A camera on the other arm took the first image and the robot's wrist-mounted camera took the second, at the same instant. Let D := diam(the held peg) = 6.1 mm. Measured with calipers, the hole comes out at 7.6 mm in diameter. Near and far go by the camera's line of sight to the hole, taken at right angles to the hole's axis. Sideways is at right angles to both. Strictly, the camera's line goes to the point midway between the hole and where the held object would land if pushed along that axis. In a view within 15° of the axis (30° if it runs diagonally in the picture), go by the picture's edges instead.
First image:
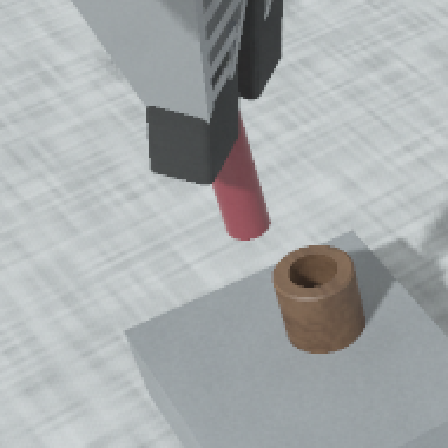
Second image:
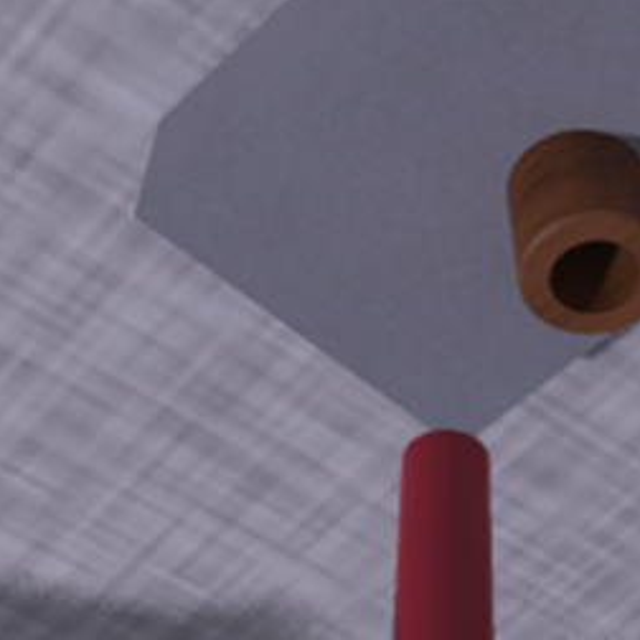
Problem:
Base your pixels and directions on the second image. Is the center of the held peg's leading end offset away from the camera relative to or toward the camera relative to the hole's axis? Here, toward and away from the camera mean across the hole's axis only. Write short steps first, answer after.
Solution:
The second image: tip at (445, 457), hole at (595, 277)
The first image: tip at (248, 226), hole at (313, 270)
Let g be the gap along the axis, d the offset away from the second image's camera, and s the offset to the right in the second image
s ≈ -12.7 mm
In the second image it looks 10.0 mm out along the axis: 0.63 g + 0.78 d + 0.07 s = 10.0
In the first image it looks 7.9 mm out along the axis: 0.73 g - 0.23 d + 0.64 s = 7.9
Solving: g = 21.0 mm, d = -3.0 mm
Answer: Toward
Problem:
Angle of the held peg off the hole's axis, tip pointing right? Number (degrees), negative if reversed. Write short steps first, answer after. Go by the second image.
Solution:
Tip at (445, 457)
10 mm back along its center line: (444, 576)
If it were straight, that would be at (451, 575)
The difference has a component of 7.1 px left
At about 16.03 px/mm, that's 7.1 / 16.03 = 0.4 mm
Its tail end leans asin(0.4 / 10) = 2° that way, so its tip points right
Answer: +2
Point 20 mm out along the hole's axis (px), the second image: (630, 456)
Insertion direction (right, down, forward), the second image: [-0.04, -0.47, 0.88]
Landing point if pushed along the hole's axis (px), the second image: (437, 267)
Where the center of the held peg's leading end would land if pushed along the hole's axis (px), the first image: (277, 328)
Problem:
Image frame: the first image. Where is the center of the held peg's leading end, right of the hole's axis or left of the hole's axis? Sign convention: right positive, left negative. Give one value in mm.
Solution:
-7.3
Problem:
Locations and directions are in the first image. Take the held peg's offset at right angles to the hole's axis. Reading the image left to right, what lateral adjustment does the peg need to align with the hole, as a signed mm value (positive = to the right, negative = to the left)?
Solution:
+7.3 mm
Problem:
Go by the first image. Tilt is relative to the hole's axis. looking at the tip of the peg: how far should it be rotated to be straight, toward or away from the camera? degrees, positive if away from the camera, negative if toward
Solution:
-2°
